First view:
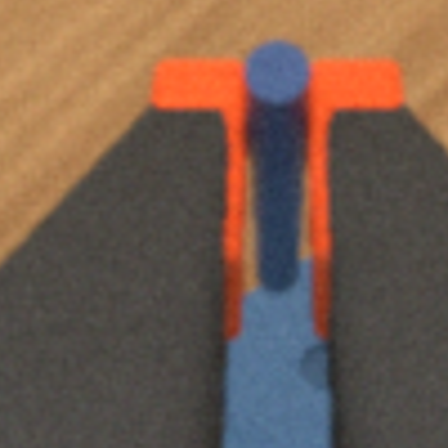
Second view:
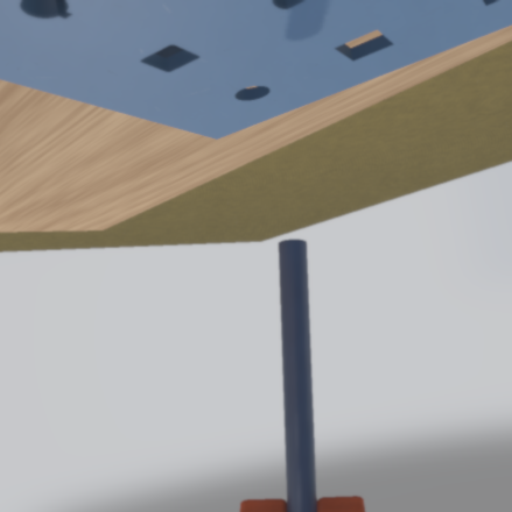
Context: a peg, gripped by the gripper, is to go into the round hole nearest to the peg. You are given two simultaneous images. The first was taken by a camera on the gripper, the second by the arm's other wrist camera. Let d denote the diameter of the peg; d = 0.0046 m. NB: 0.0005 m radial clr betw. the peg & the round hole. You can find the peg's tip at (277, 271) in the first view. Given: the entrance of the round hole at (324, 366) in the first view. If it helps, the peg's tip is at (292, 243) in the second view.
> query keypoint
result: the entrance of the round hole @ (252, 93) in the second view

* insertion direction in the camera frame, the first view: [0.14, 0.52, 0.84]
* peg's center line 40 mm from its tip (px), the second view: (301, 499)
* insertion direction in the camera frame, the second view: [-0.18, -0.98, -0.02]
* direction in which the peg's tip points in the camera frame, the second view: [-0.03, -0.99, 0.12]
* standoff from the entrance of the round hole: 24 mm
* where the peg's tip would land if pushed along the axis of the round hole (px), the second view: (266, 95)
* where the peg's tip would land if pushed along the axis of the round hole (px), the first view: (306, 350)
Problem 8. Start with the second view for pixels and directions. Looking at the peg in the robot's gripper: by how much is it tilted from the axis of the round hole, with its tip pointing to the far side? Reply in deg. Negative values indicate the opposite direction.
+8
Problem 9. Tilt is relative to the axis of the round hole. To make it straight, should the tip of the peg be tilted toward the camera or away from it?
The tip should be tilted 8° toward the camera.
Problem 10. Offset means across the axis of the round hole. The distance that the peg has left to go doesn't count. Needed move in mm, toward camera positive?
2 mm
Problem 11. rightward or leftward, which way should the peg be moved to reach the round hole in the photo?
leftward
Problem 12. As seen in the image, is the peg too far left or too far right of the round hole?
Too far right
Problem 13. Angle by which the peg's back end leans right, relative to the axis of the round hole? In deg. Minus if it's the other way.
-8
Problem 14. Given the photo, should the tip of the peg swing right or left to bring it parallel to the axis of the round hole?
left
